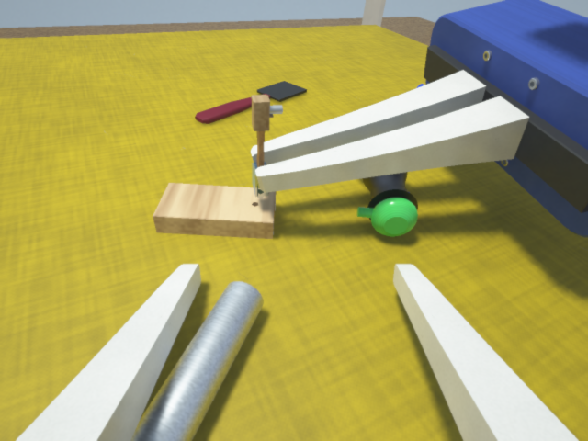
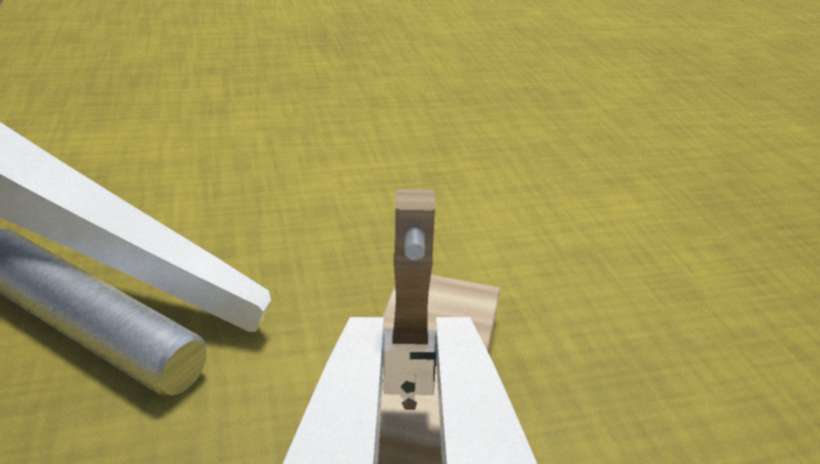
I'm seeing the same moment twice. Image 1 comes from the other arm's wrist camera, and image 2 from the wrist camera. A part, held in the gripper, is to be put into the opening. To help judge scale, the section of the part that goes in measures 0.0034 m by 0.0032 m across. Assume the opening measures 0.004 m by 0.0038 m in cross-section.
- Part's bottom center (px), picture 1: (260, 196)
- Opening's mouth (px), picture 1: (255, 204)
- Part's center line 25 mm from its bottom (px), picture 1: (260, 155)
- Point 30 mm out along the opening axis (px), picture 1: (255, 154)
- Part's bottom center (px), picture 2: (408, 397)
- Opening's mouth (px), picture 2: (409, 404)
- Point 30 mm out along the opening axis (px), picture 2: (417, 307)
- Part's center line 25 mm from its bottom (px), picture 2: (411, 314)
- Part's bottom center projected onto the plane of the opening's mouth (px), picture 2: (407, 412)
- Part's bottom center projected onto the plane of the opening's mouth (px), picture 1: (260, 204)
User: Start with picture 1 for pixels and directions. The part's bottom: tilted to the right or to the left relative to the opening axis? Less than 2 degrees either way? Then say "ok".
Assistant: ok
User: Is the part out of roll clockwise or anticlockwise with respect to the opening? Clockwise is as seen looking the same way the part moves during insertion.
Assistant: Anticlockwise
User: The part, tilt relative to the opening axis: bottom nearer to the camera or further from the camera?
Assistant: Further
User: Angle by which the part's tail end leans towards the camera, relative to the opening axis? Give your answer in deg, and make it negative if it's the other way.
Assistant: 2
